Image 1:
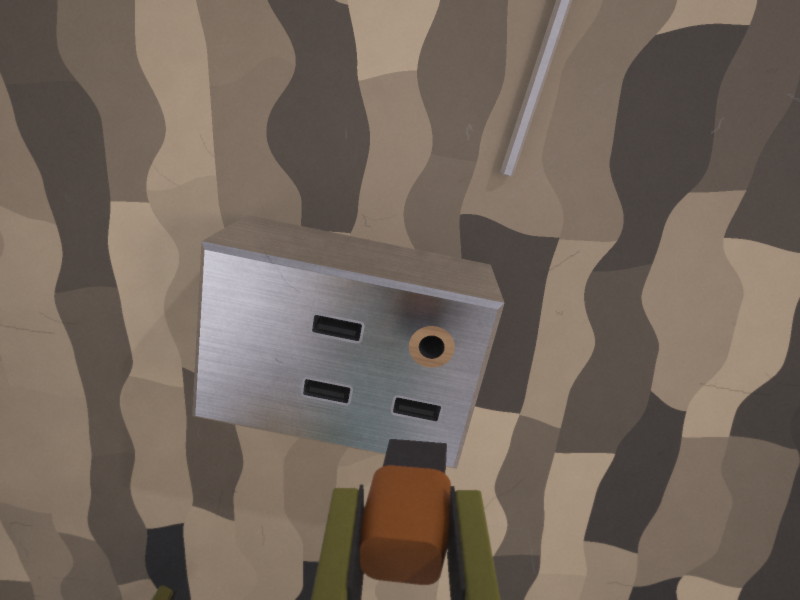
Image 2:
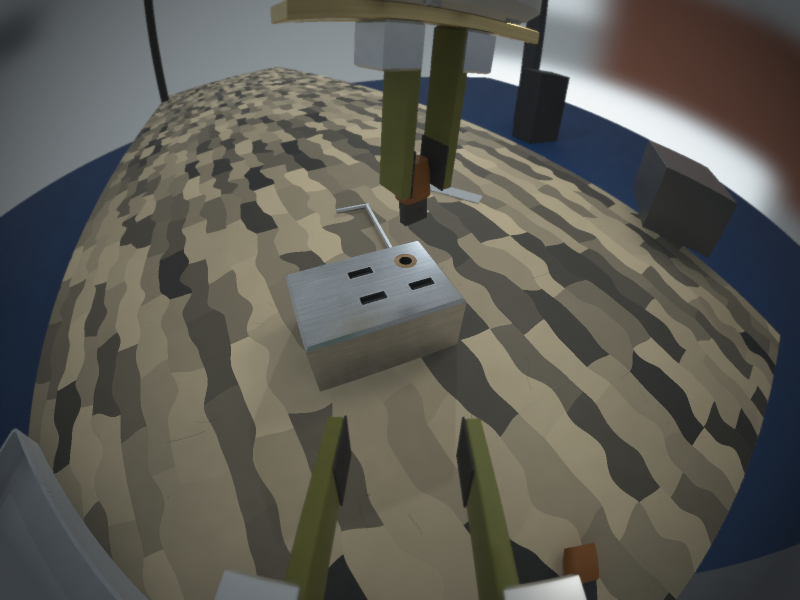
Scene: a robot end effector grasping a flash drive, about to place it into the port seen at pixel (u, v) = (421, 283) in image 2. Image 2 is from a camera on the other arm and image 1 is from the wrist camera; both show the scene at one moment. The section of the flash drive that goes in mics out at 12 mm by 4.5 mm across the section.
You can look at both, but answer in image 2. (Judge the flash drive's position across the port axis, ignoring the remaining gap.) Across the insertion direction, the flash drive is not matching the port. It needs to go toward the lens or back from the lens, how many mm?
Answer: Toward the lens, 8.4 mm.

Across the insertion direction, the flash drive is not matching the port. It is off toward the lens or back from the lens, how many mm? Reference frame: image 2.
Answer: Back from the lens, 8.4 mm.

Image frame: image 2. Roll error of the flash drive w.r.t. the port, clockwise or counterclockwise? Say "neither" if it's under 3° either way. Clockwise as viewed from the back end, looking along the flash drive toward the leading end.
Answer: Counterclockwise

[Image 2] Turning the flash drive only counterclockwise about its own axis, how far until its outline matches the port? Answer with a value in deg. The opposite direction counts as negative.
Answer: -11

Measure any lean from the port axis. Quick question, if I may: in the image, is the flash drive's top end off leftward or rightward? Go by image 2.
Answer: It is off 4° leftward.

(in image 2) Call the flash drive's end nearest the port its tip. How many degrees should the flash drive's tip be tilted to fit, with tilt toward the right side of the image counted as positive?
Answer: -4°

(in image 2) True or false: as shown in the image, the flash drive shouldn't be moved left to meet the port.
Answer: True

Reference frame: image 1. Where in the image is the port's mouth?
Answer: (416, 409)

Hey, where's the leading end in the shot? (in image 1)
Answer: (417, 449)

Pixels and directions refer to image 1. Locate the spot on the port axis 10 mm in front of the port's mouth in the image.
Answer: (415, 431)

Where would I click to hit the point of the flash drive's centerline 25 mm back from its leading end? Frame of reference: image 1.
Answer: (403, 540)

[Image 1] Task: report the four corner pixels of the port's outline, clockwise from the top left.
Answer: (395, 396), (441, 406), (437, 421), (392, 412)

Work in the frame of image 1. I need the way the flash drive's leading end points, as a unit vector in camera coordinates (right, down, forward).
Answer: [0.13, -0.32, 0.94]

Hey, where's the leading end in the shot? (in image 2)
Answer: (413, 220)

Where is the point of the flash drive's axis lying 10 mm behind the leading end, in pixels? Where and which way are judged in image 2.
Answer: (413, 200)

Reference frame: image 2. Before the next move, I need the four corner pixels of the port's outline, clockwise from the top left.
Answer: (407, 283), (430, 277), (435, 283), (412, 290)

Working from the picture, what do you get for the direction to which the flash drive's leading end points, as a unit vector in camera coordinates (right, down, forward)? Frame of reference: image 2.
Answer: [0.06, 0.69, 0.72]

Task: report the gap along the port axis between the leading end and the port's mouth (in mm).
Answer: 30.7 mm

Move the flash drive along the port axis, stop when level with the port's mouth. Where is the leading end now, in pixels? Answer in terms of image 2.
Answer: (411, 271)

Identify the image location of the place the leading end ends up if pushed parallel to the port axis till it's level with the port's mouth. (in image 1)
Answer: (421, 377)

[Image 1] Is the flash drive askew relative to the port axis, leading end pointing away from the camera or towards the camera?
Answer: Away

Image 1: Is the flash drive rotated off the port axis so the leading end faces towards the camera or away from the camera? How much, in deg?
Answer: Away, 2°
